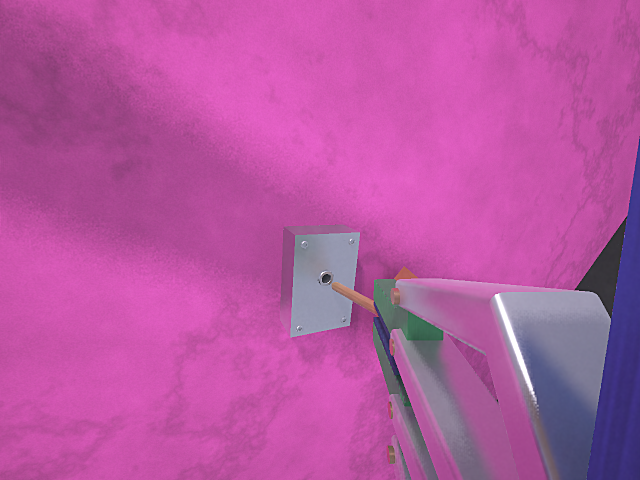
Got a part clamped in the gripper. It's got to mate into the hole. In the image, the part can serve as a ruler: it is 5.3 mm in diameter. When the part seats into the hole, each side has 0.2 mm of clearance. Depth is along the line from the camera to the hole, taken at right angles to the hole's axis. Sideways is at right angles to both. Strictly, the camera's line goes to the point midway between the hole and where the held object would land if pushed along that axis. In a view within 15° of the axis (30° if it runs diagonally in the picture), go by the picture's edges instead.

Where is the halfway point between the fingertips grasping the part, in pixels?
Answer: [384, 310]
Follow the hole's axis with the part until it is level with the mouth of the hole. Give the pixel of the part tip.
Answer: [332, 284]
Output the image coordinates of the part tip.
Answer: [333, 284]
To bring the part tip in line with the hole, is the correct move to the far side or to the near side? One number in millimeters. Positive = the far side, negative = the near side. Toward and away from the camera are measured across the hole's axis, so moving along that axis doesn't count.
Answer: -6
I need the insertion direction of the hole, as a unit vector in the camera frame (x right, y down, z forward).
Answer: [-0.42, -0.27, 0.87]
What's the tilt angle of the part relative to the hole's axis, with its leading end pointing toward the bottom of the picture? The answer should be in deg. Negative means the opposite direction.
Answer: +6.8
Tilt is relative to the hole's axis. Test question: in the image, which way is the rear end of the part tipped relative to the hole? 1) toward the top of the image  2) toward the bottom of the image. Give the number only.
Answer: 1
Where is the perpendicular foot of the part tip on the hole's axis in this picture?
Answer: [326, 279]
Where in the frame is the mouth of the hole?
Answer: [326, 278]
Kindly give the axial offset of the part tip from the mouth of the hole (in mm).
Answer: 0
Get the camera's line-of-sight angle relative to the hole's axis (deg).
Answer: 35.4
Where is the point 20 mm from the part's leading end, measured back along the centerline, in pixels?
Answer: [350, 294]
